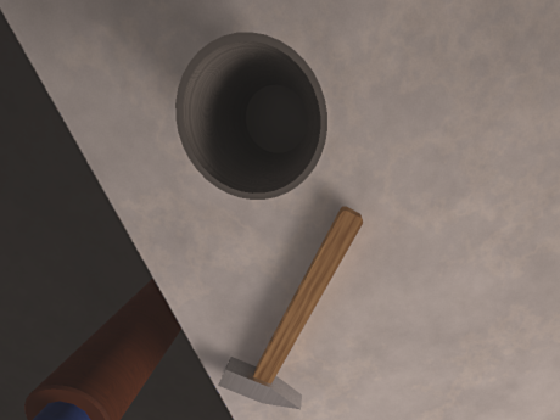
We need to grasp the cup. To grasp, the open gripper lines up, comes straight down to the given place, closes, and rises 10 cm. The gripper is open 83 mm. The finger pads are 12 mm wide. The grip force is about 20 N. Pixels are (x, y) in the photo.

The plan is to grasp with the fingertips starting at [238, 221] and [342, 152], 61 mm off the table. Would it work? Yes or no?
No
